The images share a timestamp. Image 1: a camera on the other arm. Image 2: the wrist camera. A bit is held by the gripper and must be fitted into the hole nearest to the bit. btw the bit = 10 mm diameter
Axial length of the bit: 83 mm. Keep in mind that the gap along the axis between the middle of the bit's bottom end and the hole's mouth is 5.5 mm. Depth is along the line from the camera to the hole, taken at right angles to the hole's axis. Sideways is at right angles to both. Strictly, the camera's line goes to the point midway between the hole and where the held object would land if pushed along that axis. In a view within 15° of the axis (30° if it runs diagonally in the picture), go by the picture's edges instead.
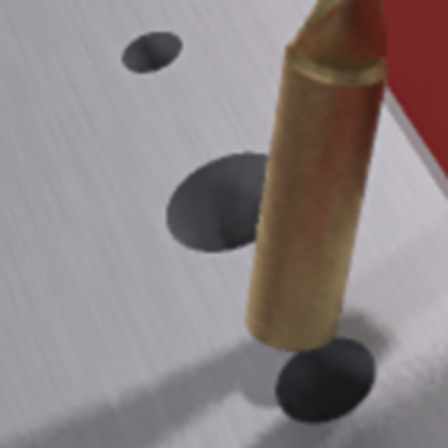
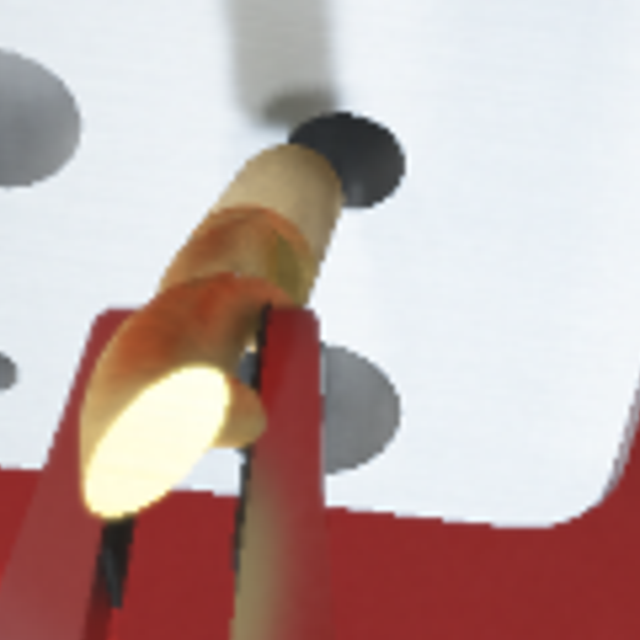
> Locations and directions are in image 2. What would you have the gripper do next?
Swing the bit's tail end 3° right and 30° away from the camera, pivoting on its leading end. Shift the bit 4.7 mm right. Then push it straight in.
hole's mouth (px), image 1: (326, 379)
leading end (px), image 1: (290, 328)
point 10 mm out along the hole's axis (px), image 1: (294, 334)
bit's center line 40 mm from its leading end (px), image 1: (343, 27)
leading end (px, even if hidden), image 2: (288, 197)
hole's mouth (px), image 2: (343, 163)
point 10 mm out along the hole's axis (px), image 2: (338, 232)
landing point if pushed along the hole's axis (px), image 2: (292, 159)
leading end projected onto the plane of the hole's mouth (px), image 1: (308, 353)
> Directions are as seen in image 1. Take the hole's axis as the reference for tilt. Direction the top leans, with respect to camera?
Away from the camera.
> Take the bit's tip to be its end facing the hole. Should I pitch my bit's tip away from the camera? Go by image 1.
Yes.
